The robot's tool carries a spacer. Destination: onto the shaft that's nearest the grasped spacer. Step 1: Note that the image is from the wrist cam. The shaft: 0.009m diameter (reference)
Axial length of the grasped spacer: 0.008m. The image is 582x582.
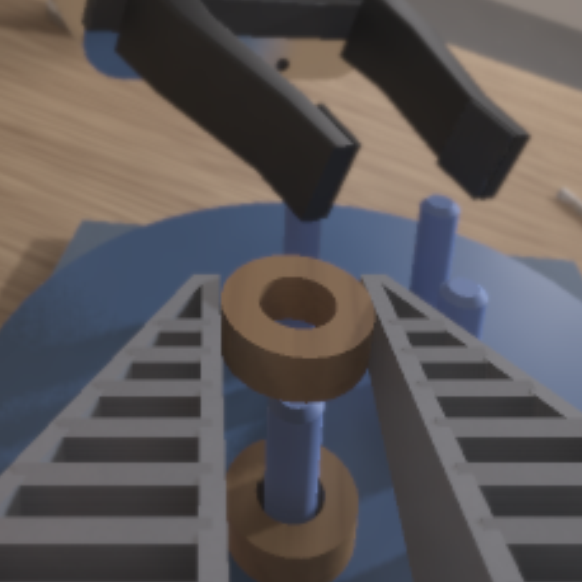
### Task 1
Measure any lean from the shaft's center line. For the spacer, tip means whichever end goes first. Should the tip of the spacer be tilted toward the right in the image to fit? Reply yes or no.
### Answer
yes
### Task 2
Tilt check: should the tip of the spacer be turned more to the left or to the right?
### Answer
right
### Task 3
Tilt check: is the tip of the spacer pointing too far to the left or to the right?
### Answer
left
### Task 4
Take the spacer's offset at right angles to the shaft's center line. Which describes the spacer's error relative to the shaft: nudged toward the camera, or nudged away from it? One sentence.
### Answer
It's nudged toward the camera.
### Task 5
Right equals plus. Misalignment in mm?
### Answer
-0.9 mm
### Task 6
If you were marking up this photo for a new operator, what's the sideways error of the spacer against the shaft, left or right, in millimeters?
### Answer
Left, 0.9 mm
